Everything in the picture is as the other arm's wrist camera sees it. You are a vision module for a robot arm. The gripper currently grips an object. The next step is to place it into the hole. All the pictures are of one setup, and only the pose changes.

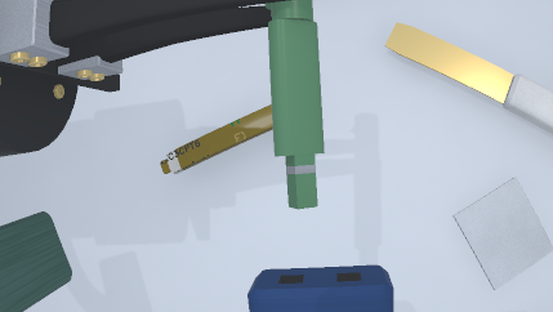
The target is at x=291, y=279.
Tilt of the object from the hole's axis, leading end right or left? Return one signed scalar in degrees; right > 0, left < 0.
0
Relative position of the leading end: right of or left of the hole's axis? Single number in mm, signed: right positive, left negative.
4.3
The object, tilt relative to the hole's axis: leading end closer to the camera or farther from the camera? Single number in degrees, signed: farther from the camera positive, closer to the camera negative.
-3

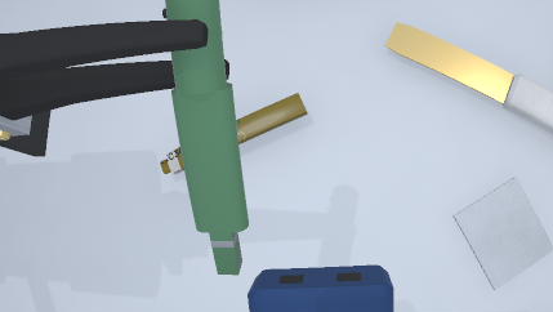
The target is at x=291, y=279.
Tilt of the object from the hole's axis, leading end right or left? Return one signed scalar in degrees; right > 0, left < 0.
2
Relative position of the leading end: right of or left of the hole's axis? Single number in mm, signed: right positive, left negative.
-15.6
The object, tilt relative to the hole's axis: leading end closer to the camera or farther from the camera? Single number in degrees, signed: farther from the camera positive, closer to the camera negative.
20

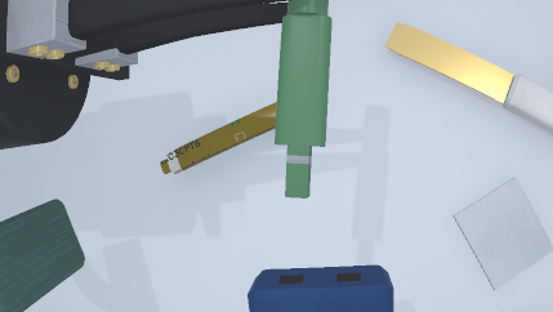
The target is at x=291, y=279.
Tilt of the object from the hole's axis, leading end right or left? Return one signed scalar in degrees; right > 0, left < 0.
-6
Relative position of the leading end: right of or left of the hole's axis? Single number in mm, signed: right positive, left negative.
3.1
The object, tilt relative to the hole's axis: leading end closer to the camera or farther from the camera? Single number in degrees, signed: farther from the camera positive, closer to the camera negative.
-4

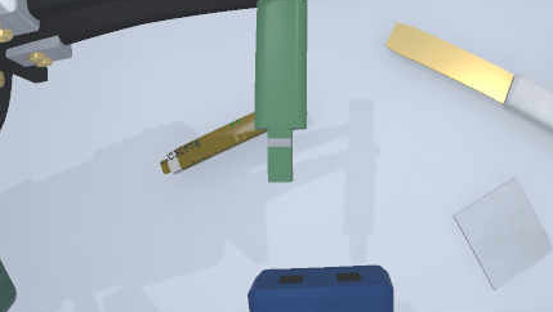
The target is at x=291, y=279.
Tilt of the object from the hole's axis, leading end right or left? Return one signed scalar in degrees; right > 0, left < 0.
-3
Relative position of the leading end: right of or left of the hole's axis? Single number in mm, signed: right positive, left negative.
-0.9
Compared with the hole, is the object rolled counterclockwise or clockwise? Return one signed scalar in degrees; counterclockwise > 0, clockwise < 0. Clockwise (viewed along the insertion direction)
0
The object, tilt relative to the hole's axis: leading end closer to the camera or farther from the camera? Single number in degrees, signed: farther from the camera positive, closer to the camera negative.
-6

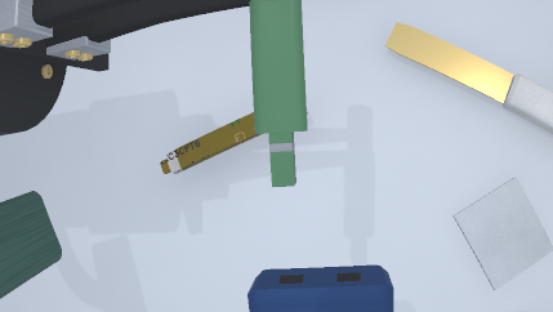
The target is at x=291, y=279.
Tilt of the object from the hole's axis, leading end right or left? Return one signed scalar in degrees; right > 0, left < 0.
0
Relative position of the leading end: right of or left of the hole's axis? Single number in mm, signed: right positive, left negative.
0.0
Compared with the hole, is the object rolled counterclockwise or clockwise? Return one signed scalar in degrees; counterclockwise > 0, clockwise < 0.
0
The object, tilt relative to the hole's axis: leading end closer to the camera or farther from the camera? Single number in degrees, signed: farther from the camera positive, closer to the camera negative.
0

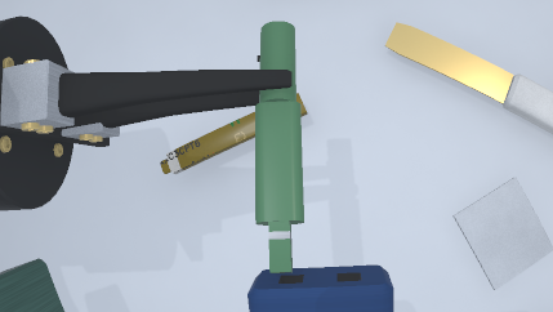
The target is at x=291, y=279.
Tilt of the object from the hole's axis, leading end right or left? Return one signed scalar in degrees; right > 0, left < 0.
-3
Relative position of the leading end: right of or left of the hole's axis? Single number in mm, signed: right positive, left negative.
-2.4
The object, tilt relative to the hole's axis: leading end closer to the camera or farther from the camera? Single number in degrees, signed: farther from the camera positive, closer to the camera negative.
-21

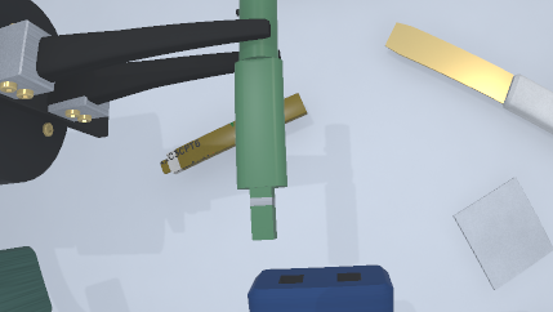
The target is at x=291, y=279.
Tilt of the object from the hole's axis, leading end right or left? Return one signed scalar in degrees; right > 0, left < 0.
-1
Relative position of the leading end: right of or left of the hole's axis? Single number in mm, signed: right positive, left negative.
-6.0
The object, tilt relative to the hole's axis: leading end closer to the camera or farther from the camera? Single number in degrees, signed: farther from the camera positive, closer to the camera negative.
-12

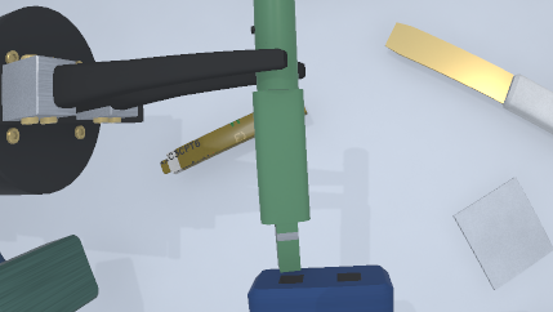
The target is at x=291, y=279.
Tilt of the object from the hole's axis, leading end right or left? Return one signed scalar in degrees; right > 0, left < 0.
0
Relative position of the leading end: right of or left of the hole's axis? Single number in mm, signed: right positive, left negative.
-0.3
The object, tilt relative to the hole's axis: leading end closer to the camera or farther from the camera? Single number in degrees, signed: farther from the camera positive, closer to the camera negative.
0
